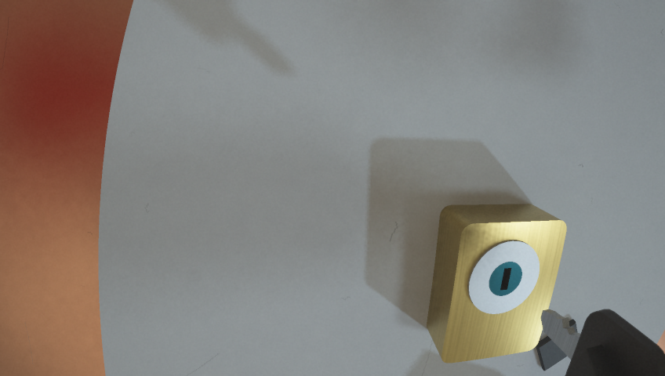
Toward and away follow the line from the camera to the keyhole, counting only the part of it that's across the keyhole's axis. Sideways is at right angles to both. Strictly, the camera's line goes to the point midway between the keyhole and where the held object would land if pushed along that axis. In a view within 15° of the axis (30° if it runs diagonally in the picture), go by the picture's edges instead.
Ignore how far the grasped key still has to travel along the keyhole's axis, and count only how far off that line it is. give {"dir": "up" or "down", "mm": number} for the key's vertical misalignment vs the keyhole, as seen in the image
{"dir": "up", "mm": 1}
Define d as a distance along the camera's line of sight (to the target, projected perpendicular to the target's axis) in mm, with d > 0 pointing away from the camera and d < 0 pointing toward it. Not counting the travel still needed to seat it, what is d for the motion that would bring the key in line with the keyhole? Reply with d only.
7
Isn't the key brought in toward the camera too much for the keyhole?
Yes
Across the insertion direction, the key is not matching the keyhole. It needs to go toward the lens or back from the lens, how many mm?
Back from the lens, 7 mm.
